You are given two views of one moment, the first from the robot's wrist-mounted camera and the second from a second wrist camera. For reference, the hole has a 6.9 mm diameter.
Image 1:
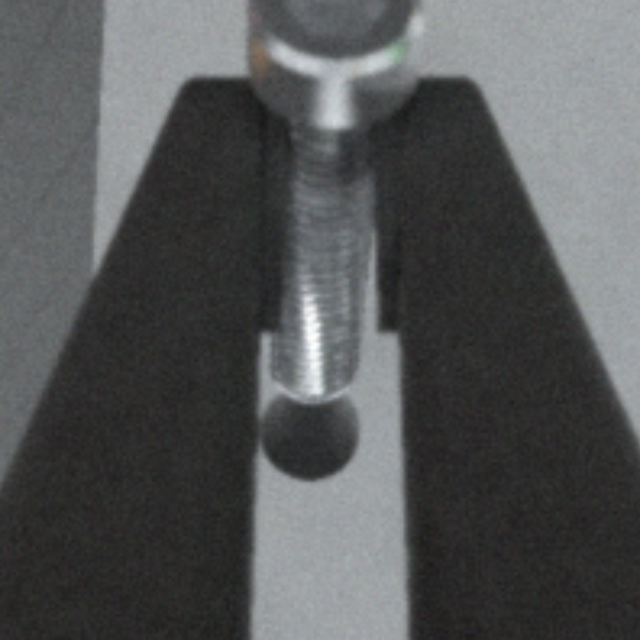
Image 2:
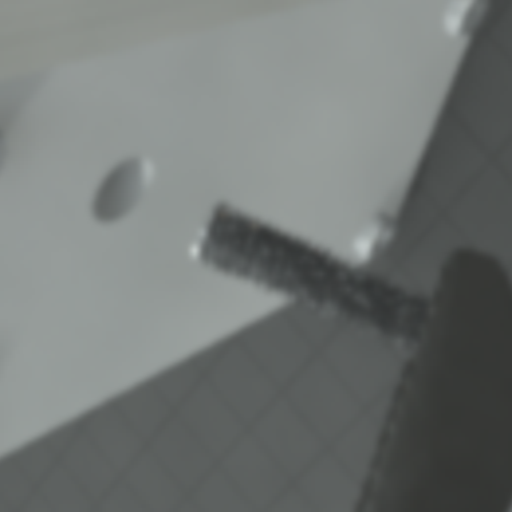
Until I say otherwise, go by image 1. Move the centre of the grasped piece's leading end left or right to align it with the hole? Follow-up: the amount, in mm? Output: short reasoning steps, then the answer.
Tip at [313, 367], hole at [309, 430]
Gap along the axis ≈ 7.8 mm
Pushed straight in, it lands at [309, 393]
Its miss has a component of 0.3 px left
Scale that way ≈ 14.83 px/mm
Offset = 0.3 / 14.83 = 0.0 mm
So: 0.0 mm
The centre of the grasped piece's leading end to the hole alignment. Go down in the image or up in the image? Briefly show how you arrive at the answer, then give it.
Tip at [313, 367], hole at [309, 430]
Gap along the axis ≈ 7.8 mm
Pushed straight in, it lands at [309, 393]
Its miss has a component of 36.4 px up in the image
Scale that way ≈ 14.7 px/mm
Offset = 36.4 / 14.7 = 2.5 mm
So: down
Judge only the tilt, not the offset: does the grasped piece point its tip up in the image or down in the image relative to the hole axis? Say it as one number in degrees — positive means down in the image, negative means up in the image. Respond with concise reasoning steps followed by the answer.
Tip at [313, 367]
30 mm back along its center line: [333, 41]
If it were straight, that would be at [335, 228]
The difference has a component of 200.8 px up in the image
At about 18.25 px/mm, that's 200.8 / 18.25 = 11.0 mm
Its rear end leans asin(11.0 / 30) = 22° that way, so its tip points down in the image
So: 22
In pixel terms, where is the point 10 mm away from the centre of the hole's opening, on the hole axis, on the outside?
[315, 397]
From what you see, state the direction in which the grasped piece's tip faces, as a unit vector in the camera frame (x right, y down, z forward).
[-0.04, 0.68, 0.74]
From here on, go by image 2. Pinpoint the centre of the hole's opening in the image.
[122, 189]
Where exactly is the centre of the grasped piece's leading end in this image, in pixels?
[206, 230]
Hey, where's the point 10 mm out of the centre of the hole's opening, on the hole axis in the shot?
[205, 253]
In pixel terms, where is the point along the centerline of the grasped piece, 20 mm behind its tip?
[415, 322]
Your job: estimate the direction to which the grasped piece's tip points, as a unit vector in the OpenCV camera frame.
[-0.92, -0.40, -0.03]
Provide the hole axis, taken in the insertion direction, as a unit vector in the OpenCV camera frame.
[-0.78, -0.57, 0.27]
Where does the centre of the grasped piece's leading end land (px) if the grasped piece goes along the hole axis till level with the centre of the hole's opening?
[142, 182]
